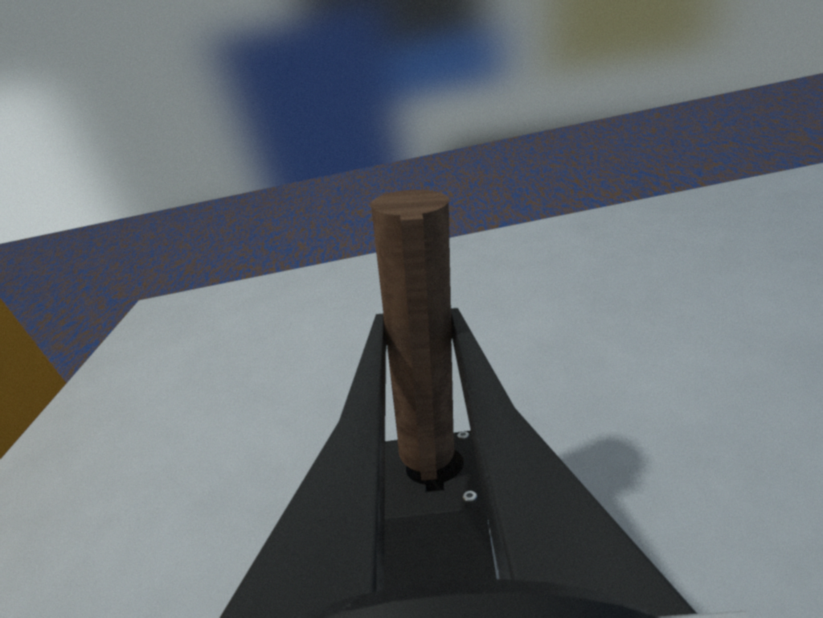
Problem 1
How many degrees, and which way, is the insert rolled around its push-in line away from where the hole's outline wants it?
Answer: 3° counterclockwise.
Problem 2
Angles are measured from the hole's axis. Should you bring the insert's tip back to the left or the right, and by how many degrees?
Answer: The right, 5°
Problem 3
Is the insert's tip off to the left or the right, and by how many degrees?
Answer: The left, 5°
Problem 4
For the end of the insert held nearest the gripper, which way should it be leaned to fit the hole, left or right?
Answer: left
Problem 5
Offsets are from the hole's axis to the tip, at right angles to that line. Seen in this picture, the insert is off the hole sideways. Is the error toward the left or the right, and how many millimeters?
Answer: Toward the left, 2 mm
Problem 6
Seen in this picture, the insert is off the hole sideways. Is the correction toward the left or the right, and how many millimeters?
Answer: Toward the right, 2 mm
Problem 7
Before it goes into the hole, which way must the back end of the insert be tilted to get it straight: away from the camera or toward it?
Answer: The back end must be tilted 14° away from the camera.
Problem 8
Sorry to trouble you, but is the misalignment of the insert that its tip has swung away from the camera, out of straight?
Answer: Yes
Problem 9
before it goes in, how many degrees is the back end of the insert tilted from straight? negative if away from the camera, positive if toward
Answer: +14°
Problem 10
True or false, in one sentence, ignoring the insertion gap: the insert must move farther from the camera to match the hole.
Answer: False, it must not move farther from the camera.
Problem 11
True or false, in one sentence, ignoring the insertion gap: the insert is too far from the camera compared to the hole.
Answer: True, it is too far from the camera.
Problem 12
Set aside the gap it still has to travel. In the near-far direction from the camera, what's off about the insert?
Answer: It's too far from the camera.
